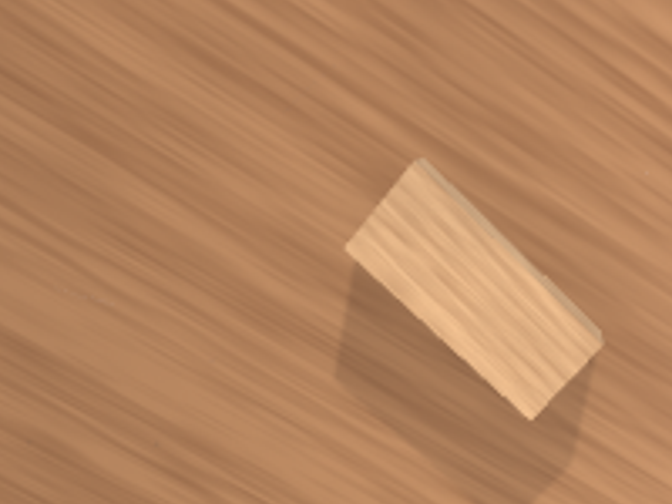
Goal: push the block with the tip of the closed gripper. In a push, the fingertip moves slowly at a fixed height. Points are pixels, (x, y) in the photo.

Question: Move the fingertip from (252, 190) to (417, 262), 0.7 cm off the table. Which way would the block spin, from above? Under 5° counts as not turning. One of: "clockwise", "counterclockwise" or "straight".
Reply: straight
